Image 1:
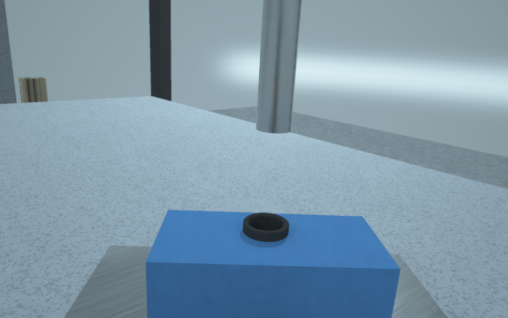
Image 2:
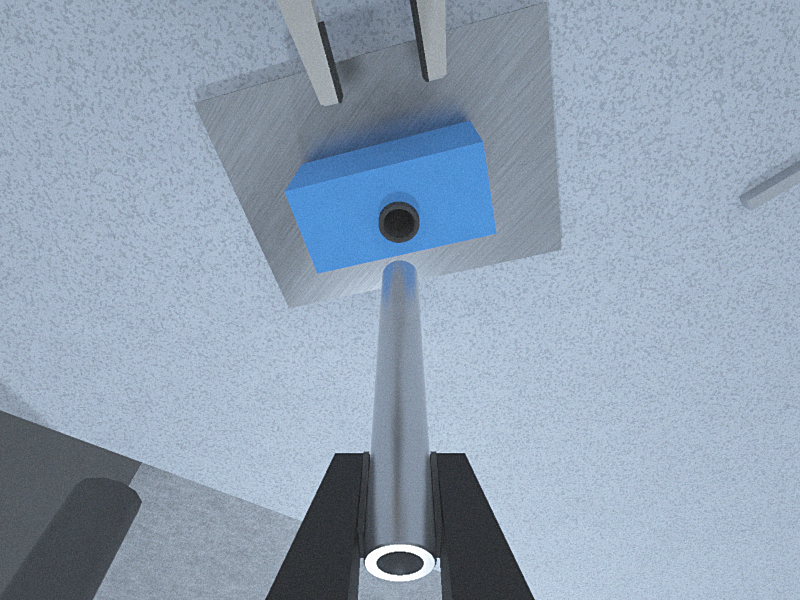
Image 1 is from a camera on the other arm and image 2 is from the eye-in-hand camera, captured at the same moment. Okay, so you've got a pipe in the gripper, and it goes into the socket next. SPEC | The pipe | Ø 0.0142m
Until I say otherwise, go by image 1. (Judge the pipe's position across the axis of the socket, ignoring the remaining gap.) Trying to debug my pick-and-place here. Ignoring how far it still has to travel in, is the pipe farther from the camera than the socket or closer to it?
Farther

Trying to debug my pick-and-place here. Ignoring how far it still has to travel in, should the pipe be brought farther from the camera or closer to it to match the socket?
Closer
